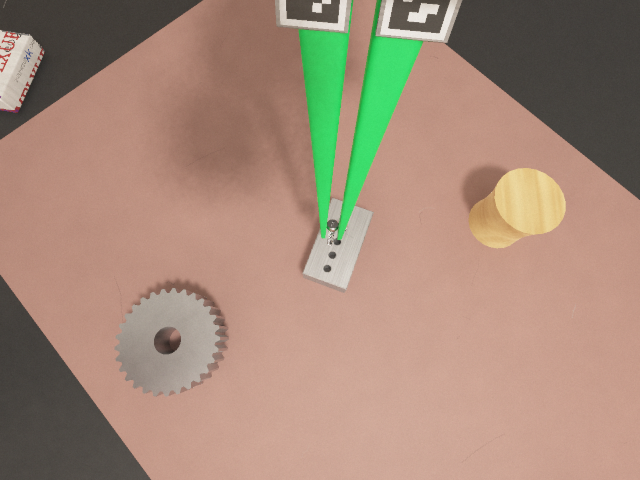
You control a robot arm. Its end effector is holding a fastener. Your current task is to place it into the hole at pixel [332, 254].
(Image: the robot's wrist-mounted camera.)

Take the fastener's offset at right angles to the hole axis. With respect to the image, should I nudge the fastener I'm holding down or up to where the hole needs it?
up
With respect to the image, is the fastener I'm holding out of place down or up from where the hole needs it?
down
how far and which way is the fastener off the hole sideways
2.8 mm left
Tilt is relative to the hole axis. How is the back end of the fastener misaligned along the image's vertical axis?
Tilted up
